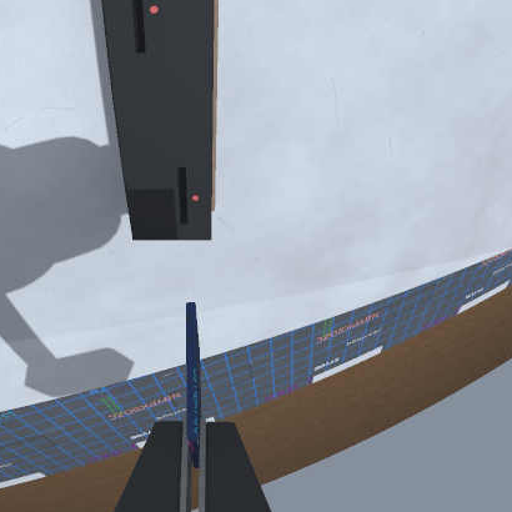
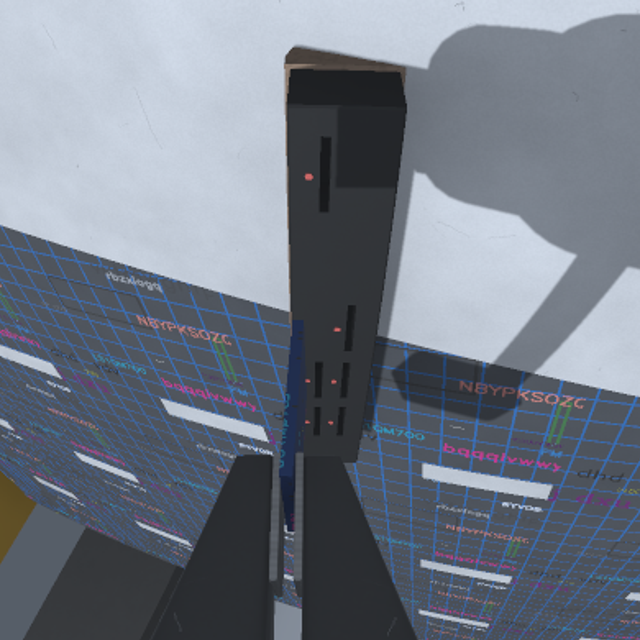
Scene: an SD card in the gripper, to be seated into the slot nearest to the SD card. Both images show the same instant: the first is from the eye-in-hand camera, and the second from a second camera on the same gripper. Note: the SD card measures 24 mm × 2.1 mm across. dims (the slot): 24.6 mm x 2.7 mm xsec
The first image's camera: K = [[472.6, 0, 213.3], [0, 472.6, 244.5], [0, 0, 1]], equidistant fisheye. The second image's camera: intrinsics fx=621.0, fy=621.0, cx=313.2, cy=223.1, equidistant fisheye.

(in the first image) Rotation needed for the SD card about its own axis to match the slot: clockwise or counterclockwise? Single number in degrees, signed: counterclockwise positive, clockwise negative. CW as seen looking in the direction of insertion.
-2

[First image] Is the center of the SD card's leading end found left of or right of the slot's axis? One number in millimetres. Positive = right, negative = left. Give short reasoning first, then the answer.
Leading end at (193, 328), slot at (182, 197)
Gap along the axis ≈ 53.0 mm
Pushed straight in, it lands at (196, 188)
Its miss has a component of 13.5 px right
Scale that way ≈ 3.09 px/mm
Offset = 13.5 / 3.09 = 4.4 mm
=> 4.4

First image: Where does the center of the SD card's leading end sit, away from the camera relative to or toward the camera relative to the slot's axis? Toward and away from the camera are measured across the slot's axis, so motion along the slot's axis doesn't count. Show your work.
The first image: leading end at (193, 328), slot at (182, 197)
The second image: leading end at (300, 359), slot at (325, 176)
Let g be the gap along the axis, d the offset away from the first image's camera, and s the offset to the right in the first image
s ≈ 4.4 mm
In the first image it looks 31.7 mm out along the axis: 0.65 g + 0.76 d - 0.02 s = 31.7
In the second image it looks 35.9 mm out along the axis: 0.62 g - 0.78 d - 0.06 s = 35.9
Solving: g = 53.4 mm, d = -3.9 mm
=> Toward

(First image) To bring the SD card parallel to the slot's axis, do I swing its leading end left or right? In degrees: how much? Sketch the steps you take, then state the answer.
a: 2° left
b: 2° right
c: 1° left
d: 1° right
Leading end at (193, 328)
30 mm back along its center line: (195, 447)
If it were straight, that would be at (191, 444)
The difference has a component of 4.0 px right
At about 4.69 px/mm, that's 4.0 / 4.69 = 0.9 mm
Its back end leans asin(0.9 / 30) = 2° that way, so its leading end points left
=> b

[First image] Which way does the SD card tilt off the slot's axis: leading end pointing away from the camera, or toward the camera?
Toward

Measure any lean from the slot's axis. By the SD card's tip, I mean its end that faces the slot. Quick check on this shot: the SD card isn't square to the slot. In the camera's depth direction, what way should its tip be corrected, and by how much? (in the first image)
Away from the camera, 3°
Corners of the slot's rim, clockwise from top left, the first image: (177, 167), (185, 167), (187, 224), (180, 224)
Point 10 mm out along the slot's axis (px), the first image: (181, 218)
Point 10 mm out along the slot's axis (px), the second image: (324, 202)
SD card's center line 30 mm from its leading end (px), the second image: (290, 496)
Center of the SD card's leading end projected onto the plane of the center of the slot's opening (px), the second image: (306, 186)
